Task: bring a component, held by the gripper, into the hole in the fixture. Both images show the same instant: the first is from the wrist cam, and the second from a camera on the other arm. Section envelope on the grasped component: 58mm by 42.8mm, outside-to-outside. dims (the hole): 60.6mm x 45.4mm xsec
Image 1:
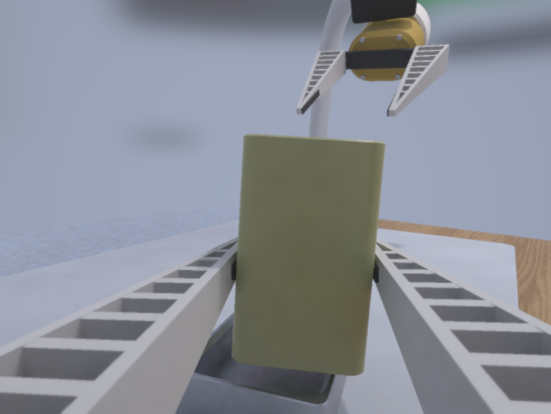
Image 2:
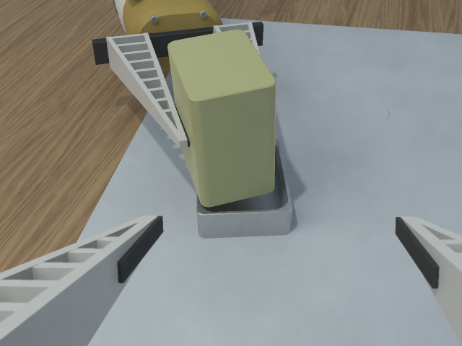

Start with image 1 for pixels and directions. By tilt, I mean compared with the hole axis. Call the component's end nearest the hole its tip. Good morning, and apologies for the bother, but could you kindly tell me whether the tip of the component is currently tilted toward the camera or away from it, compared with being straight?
Toward
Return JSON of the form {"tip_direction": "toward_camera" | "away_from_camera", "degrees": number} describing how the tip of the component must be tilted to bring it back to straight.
{"tip_direction": "away_from_camera", "degrees": 3}
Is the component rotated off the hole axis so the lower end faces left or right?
left
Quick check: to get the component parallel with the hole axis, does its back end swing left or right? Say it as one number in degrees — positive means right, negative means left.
-3
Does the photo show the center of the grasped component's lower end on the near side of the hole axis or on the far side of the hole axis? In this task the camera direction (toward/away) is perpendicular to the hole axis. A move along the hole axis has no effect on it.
near side
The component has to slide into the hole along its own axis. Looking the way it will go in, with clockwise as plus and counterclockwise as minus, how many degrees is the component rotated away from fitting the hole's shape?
-13°
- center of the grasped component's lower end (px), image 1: (299, 330)
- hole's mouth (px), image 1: (277, 336)
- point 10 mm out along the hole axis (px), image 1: (277, 313)
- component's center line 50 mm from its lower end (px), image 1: (308, 202)
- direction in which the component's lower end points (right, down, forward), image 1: [-0.06, 0.99, 0.11]
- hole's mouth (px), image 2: (241, 173)
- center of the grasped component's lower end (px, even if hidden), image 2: (225, 167)
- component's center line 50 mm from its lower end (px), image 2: (221, 96)
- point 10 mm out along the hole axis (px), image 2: (241, 159)
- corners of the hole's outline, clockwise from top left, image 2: (202, 144), (274, 141), (285, 206), (203, 209)
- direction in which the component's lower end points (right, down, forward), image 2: [0.04, 0.73, 0.68]
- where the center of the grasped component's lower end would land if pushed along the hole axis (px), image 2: (226, 173)
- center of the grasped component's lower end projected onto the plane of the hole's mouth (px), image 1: (298, 341)
